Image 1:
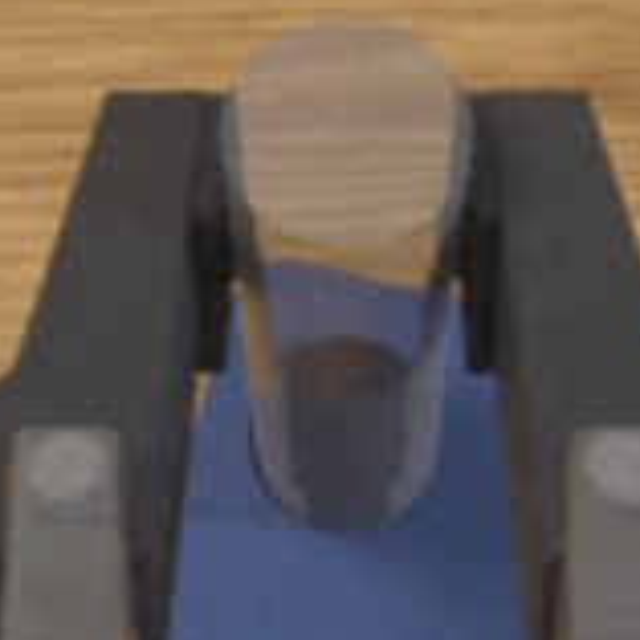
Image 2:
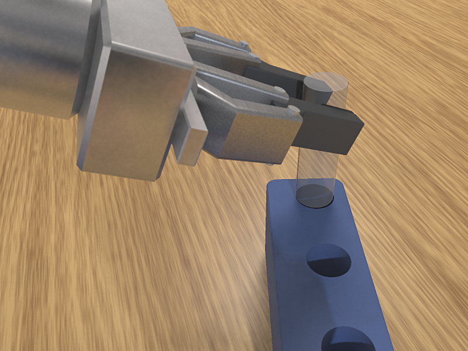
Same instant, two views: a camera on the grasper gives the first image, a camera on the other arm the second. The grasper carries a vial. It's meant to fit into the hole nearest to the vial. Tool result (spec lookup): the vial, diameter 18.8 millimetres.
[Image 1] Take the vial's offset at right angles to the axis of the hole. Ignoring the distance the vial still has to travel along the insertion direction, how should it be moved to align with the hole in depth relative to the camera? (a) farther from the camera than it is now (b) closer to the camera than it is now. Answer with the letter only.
a
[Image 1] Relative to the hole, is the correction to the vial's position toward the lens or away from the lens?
Away from the lens
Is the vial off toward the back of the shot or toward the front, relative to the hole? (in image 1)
Toward the front
